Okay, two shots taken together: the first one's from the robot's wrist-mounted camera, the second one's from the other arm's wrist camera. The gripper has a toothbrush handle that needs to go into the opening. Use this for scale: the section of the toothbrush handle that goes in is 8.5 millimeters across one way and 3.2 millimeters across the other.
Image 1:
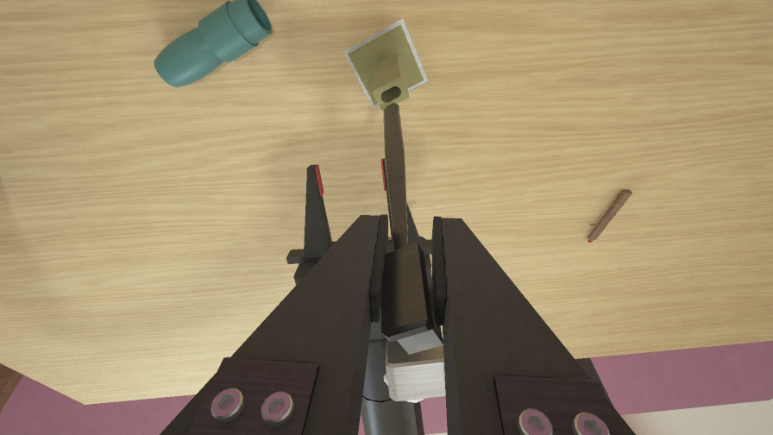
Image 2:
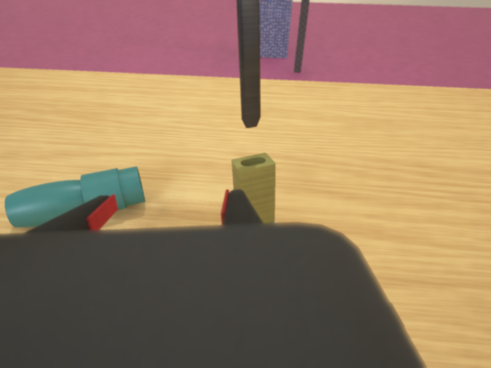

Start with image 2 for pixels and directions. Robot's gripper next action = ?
It's lined up and straight, so push it straight in.
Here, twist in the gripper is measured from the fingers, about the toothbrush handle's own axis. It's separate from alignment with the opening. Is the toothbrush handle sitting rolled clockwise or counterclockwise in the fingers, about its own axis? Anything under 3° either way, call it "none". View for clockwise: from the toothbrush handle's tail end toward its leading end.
counterclockwise
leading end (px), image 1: (390, 106)
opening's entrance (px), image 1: (390, 94)
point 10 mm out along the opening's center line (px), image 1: (391, 101)
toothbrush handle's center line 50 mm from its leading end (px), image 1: (394, 152)
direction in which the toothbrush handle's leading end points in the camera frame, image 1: [-0.02, -0.63, 0.78]
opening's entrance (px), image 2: (253, 161)
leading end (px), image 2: (251, 126)
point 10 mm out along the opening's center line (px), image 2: (252, 141)
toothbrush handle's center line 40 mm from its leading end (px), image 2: (248, 22)
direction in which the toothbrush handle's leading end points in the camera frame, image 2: [0.03, 0.84, 0.54]
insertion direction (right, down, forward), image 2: [0.04, 0.84, 0.54]
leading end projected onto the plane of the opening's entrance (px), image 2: (252, 161)
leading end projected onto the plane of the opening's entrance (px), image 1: (390, 94)
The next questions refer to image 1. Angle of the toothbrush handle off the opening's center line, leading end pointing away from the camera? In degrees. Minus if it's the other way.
-1
